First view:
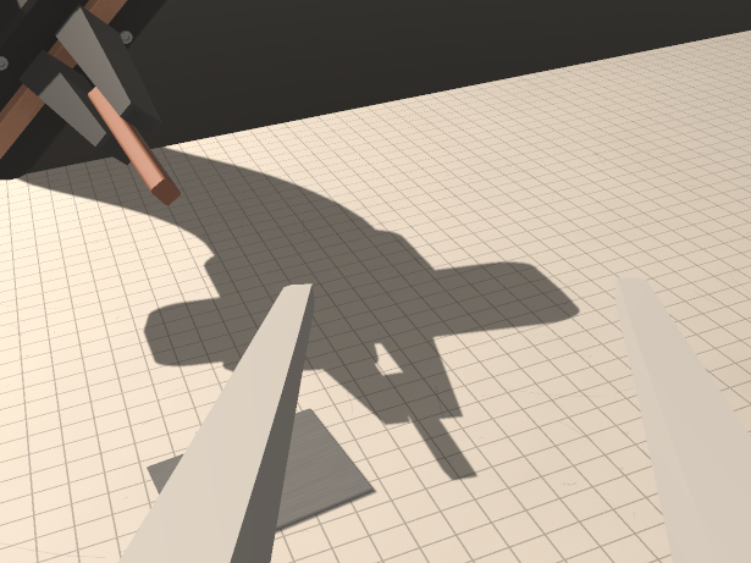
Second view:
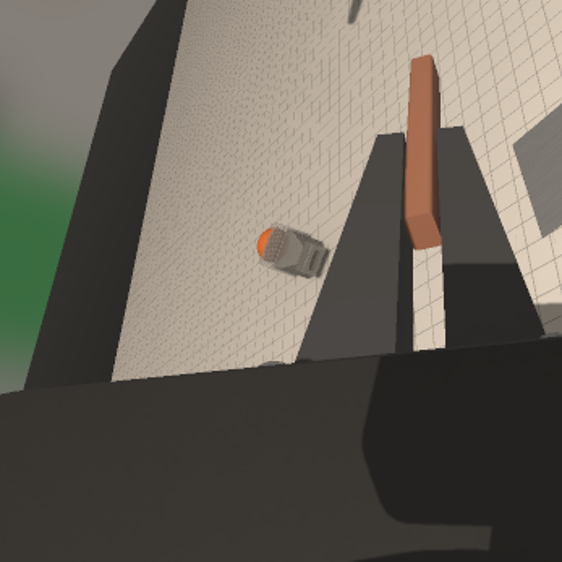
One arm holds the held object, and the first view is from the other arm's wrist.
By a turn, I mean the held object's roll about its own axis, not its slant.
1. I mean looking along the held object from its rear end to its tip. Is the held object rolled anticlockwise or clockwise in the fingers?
anticlockwise
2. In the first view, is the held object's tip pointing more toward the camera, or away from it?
toward
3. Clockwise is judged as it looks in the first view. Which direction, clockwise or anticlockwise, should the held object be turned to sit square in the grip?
anticlockwise
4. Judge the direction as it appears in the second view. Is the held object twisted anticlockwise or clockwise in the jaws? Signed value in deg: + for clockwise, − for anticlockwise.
-9.7
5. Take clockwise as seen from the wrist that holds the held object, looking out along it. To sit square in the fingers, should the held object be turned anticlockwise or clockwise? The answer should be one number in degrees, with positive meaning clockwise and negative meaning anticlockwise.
9.7
